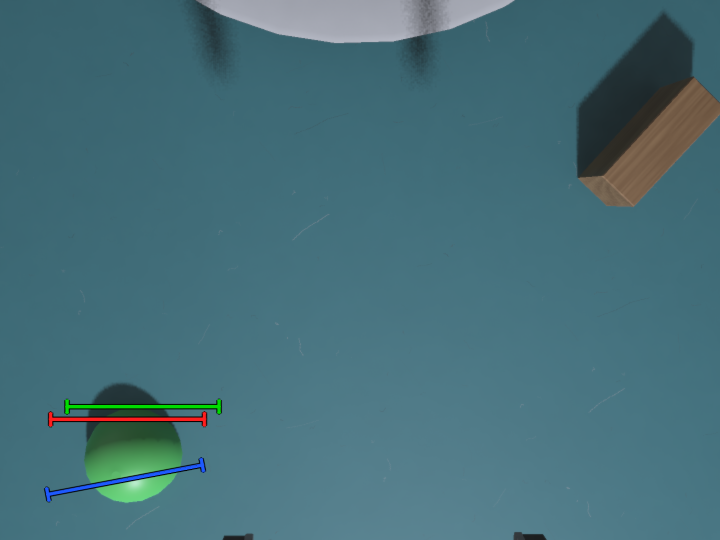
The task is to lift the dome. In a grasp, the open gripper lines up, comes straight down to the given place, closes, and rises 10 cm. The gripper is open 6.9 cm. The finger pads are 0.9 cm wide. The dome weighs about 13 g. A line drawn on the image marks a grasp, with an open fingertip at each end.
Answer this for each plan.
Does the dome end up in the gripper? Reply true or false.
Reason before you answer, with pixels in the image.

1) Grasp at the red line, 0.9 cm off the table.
Open fingertips: (50, 419) and (204, 419)
Way in: clear.
The fingers overlap it by 0.6 cm from their tips.
They meet a corner or a slope.
That's too steep for friction to hold.
Answer: false
